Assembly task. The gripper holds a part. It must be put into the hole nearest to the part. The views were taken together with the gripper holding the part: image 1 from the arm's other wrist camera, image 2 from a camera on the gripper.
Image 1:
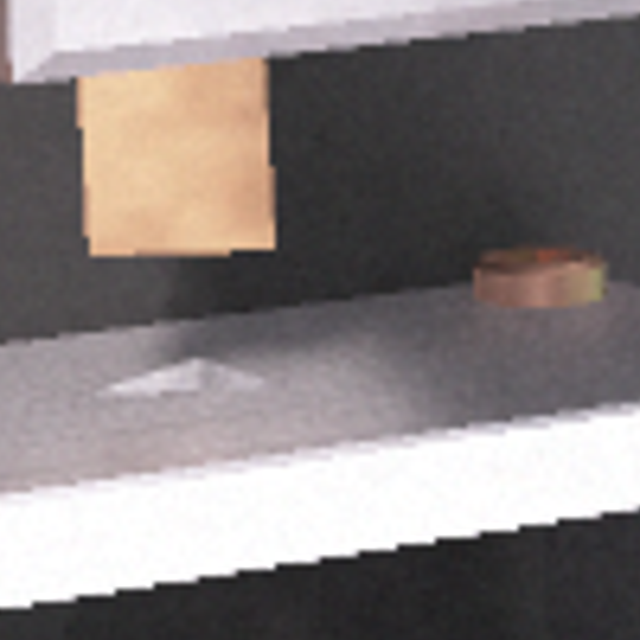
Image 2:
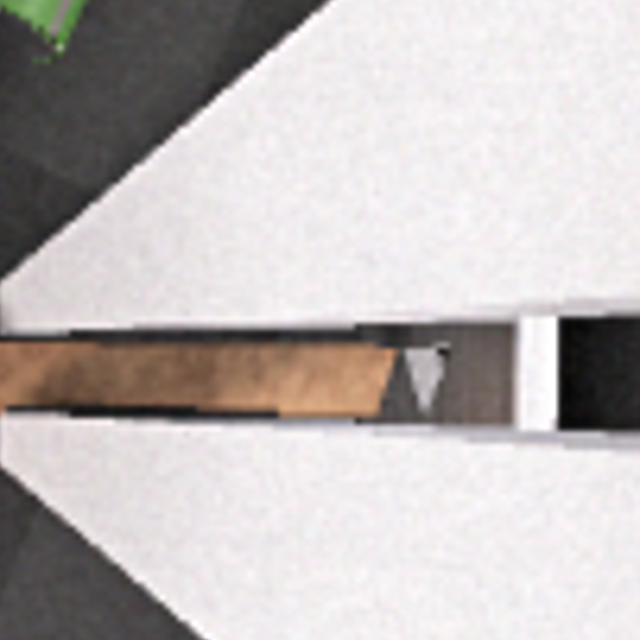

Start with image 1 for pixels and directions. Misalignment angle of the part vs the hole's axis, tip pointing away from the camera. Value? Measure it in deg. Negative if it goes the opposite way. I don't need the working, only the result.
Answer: 0

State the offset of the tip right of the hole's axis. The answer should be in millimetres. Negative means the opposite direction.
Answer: 0.0

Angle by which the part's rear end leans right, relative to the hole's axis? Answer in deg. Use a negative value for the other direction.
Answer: 0

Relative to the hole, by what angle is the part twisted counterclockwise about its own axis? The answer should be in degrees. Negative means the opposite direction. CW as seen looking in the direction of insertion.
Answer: 0
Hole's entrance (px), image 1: x=192, y=379
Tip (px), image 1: x=185, y=243
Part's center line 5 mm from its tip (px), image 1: x=179, y=133
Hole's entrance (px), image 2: x=425, y=371
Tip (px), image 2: x=376, y=370
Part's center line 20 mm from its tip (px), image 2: x=207, y=369
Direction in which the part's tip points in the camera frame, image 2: [0.95, 0.00, 0.32]
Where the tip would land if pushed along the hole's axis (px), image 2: x=425, y=370
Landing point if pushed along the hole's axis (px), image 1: x=192, y=379
